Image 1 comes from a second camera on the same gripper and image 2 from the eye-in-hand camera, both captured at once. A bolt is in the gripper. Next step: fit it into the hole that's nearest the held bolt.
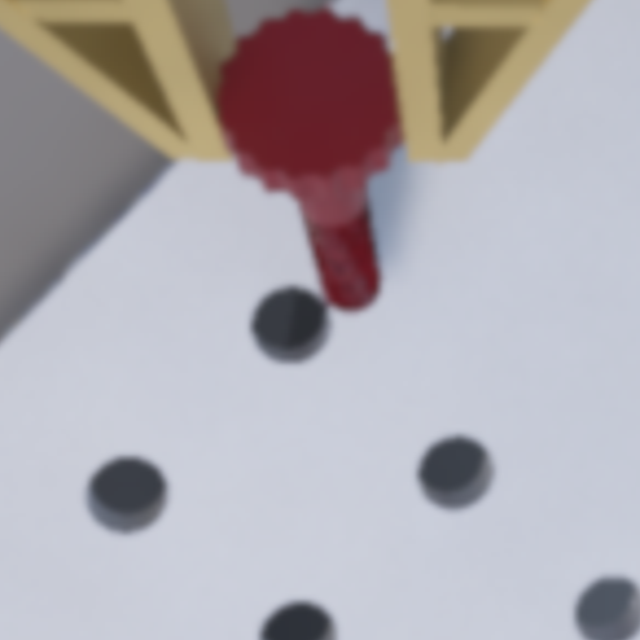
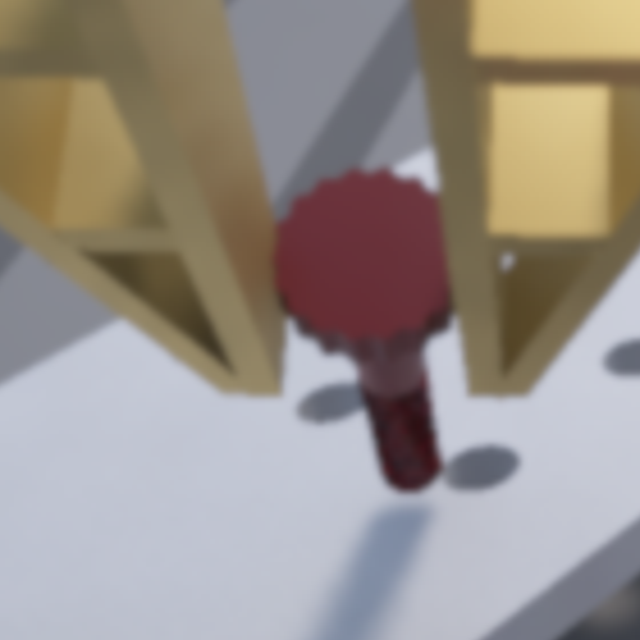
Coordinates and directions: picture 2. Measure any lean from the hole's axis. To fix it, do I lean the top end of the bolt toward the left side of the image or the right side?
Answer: Left side
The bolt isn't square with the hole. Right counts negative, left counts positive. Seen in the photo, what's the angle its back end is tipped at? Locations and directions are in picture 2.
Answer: -2.1°
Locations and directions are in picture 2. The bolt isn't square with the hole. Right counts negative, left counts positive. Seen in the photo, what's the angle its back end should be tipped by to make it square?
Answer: 2.1°
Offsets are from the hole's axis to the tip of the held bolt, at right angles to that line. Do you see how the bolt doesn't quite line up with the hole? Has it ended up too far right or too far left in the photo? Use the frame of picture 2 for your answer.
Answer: It's ended up too far left.
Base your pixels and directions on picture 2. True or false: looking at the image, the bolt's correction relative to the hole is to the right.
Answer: True
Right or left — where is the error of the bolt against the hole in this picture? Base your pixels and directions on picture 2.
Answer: Left
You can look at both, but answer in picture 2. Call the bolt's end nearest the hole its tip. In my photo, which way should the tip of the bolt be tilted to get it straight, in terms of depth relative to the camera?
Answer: Toward the camera
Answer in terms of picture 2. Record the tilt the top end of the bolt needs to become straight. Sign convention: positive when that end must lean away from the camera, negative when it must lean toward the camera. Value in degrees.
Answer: 34.5°
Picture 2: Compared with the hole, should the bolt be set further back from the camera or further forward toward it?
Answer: Further back
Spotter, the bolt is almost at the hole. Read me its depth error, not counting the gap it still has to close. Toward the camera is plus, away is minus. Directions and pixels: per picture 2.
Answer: +3.0 mm
